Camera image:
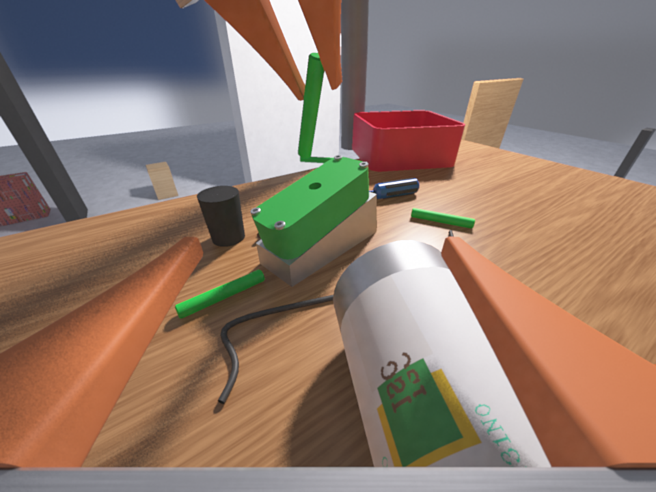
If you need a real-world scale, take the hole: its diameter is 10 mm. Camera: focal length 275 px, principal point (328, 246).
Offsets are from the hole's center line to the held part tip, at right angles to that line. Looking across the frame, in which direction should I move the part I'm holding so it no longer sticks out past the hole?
To the right.
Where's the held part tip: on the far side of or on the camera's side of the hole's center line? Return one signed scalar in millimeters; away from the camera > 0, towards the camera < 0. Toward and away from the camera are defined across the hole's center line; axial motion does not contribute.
-0.4
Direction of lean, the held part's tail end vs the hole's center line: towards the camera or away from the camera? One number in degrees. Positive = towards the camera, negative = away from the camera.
10
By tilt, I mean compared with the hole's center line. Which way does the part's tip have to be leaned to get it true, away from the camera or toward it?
Toward
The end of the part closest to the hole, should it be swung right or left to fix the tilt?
It should be swung right.
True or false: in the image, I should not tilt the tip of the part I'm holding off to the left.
True
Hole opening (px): (315, 186)
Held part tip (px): (304, 155)
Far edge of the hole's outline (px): (314, 182)
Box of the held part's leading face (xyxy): [298, 151, 309, 158]
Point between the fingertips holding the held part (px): (320, 92)
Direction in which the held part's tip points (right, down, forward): [-0.18, 0.63, 0.76]
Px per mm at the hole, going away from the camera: 0.7
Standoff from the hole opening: 25.2 mm
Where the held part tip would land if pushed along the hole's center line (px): (311, 187)
